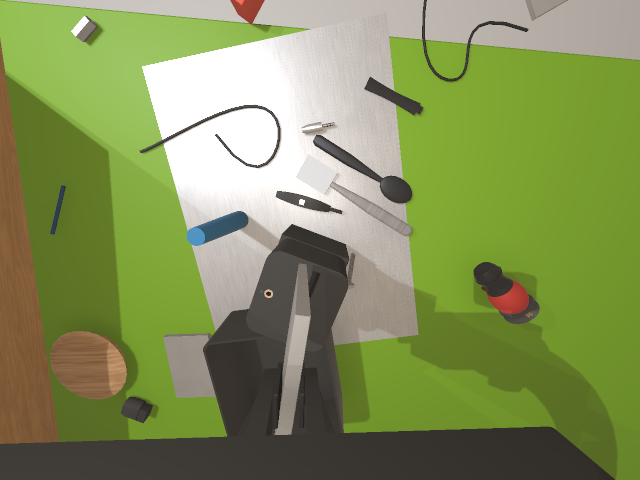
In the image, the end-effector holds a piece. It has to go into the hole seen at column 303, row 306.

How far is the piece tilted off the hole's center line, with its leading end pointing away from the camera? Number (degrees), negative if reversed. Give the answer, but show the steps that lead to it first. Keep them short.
Leading end at [296, 305]
50 mm back along its center line: [293, 336]
If it were straight, that would be at [284, 346]
The difference has a component of 11.6 px nearer to the camera
At about 1.59 px/mm, that's 11.6 / 1.59 = 7.3 mm
Its tail end leans asin(7.3 / 50) = 8° that way, so its leading end points further from the camera
So: 8
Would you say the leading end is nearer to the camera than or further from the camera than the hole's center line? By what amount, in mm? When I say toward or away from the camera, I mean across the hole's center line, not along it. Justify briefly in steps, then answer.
Leading end at [296, 305], hole at [303, 306]
Gap along the axis ≈ 19.3 mm
Pushed straight in, it lands at [299, 294]
Its miss has a component of 10.7 px nearer to the camera
Scale that way ≈ 1.11 px/mm
Offset = 10.7 / 1.11 = 9.6 mm
So: Nearer, 9.6 mm
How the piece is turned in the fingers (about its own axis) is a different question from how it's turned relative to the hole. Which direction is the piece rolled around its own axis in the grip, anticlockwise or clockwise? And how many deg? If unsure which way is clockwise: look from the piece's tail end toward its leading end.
Clockwise, 8°
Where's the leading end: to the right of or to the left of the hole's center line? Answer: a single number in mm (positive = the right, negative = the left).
-6.0
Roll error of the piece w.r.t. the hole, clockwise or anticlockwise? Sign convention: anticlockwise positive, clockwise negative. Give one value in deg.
11
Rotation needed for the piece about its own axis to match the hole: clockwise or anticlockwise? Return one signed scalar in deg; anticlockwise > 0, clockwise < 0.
-11
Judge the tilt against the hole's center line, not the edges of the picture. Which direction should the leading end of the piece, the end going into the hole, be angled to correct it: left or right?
right
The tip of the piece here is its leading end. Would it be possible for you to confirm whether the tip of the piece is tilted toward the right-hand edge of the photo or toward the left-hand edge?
It is tilted toward the left-hand edge.
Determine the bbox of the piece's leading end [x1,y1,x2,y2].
[286, 263, 306, 346]
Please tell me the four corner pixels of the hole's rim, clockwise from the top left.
[313, 271], [320, 273], [294, 339], [287, 337]
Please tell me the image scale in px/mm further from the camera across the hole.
1.1
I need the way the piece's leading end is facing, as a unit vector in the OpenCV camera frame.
[-0.07, -0.09, 0.99]
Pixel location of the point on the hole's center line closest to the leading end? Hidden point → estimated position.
[300, 318]
